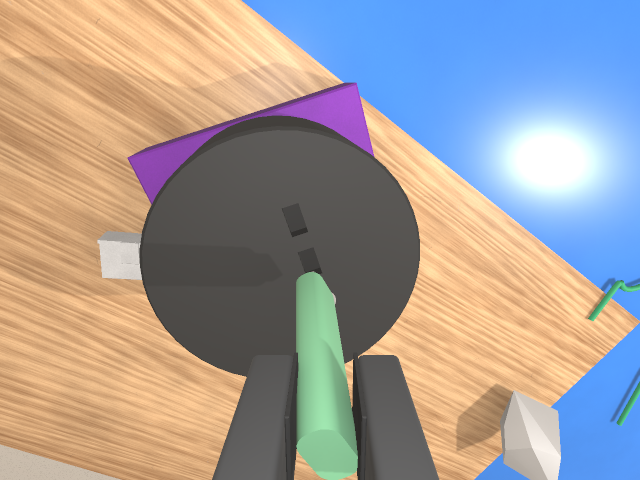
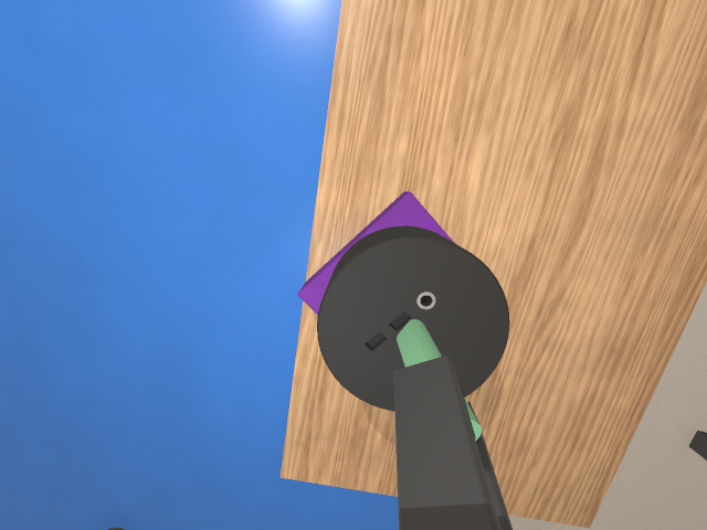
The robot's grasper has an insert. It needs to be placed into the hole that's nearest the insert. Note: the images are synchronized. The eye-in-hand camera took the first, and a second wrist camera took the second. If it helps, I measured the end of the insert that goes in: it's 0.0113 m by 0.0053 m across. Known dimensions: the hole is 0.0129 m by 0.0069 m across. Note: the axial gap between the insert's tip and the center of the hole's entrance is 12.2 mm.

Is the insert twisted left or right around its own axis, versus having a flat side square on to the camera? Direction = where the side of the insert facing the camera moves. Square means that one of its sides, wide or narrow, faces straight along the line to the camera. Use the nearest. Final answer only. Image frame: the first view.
Left
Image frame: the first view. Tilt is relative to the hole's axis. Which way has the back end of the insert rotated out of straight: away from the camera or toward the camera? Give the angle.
Away from the camera, 2.0°
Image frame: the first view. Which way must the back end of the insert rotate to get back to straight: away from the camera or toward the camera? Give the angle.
Toward the camera, 2.0°
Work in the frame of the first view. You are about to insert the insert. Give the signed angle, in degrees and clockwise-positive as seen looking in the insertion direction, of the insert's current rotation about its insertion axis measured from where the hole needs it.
-11.1°
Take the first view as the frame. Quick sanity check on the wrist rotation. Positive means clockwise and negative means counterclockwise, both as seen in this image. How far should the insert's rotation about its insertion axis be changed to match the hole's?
11.1°
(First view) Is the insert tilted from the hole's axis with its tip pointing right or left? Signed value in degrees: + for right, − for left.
+4.7
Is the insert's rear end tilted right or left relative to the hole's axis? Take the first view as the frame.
Left
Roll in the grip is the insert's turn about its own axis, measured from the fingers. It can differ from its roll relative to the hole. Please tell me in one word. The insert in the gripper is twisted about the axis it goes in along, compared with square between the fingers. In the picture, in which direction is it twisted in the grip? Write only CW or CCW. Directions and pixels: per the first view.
CCW
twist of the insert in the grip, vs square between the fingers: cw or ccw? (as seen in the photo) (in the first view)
ccw
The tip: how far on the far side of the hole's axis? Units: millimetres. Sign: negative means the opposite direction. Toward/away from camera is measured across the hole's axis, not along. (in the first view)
+3.4
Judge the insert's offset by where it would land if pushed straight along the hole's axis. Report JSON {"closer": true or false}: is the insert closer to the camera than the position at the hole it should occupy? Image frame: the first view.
{"closer": false}
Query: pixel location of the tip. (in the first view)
(314, 283)
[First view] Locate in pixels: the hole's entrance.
(310, 262)
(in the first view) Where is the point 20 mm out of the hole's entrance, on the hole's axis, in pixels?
(315, 285)
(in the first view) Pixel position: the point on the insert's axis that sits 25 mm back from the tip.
(317, 322)
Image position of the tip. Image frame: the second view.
(408, 328)
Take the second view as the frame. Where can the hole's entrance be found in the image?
(400, 321)
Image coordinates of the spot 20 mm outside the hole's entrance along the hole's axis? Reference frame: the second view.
(404, 337)
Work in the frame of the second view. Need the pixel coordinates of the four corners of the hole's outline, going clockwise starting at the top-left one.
(388, 324), (404, 310), (412, 318), (396, 332)
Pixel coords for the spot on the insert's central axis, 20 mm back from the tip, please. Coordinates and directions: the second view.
(417, 348)
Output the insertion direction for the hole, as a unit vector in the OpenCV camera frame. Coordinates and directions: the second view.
[0.03, -0.24, 0.97]
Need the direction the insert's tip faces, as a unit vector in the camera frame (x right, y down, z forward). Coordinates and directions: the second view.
[-0.04, -0.28, 0.96]
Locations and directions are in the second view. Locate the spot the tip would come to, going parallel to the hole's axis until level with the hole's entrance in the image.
(405, 319)
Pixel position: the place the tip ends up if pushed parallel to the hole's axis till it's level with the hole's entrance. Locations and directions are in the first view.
(310, 270)
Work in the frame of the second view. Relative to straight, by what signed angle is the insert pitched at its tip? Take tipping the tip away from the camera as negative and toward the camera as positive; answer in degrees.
+3.6°
